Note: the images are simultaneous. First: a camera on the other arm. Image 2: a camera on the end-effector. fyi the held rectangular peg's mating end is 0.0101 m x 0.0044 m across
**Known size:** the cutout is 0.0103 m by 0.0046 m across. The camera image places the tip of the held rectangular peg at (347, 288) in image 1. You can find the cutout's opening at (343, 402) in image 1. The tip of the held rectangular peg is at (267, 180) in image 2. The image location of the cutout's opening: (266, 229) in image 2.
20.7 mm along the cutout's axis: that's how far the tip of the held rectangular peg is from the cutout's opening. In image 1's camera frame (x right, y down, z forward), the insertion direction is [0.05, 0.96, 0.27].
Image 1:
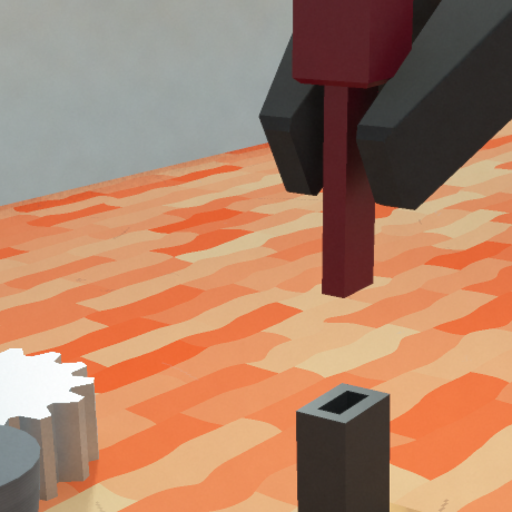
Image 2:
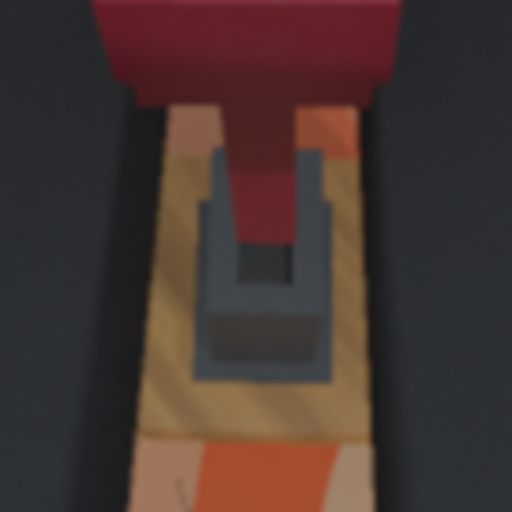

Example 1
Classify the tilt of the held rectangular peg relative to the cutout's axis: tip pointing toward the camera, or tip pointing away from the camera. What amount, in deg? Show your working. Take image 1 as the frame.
If it were straight, the held rectangular peg would be seen about 73° from end-on
It's seen about 72° from end-on
Its rear end leans 73 - 72 = 1° toward the camera, so its tip points away from the camera
Answer: Away, 1°
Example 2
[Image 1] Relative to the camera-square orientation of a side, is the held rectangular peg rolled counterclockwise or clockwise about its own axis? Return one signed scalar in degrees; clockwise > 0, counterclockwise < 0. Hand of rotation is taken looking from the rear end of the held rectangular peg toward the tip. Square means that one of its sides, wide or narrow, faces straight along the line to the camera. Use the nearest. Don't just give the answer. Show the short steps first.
Across its tip, its midline runs from (336, 286) to (358, 290)
Square to the camera, that would run from (335, 288) to (360, 289)
So it's rolled about 30° clockwise
Answer: +30
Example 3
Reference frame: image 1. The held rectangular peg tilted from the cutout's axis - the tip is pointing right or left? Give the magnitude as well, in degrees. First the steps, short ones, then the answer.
Tip at (347, 288)
30 mm back along its center line: (351, 117)
If it were straight, that would be at (346, 117)
The difference has a component of 4.2 px right
At about 6.06 px/mm, that's 4.2 / 6.06 = 0.7 mm
Its rear end leans asin(0.7 / 30) = 1° that way, so its tip points left
Answer: Left, 1°
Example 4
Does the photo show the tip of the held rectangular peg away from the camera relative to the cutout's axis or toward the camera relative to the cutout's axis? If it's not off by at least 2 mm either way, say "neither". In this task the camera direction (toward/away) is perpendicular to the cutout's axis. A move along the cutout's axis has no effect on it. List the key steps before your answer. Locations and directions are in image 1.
Image 1: tip at (347, 288), cutout at (343, 402)
Image 2: tip at (267, 180), cutout at (266, 229)
Let g be the gap along the axis, d the offset away from image 1's camera, and s the offset to the right in image 1
s ≈ 0.9 mm
In image 1 it looks 19.7 mm out along the axis: 0.92 g + 0.38 d = 19.7
In image 2 it looks 3.9 mm out along the axis: 0.26 g - 0.82 d - 0.5 s = 3.9
Solving: g = 20.9 mm, d = 1.3 mm
Answer: neither
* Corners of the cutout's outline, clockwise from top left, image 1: (317, 409), (347, 390), (369, 395), (339, 414)
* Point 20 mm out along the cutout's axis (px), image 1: (342, 295)
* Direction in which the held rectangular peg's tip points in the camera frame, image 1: [0.03, 0.96, 0.29]
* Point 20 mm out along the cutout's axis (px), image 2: (267, 163)
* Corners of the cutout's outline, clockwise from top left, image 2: (240, 174), (292, 175), (291, 284), (238, 283)
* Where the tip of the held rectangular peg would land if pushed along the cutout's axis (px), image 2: (265, 246)
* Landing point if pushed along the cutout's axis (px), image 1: (348, 399)
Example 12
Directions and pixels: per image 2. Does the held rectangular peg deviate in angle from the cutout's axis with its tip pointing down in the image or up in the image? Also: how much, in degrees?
0°
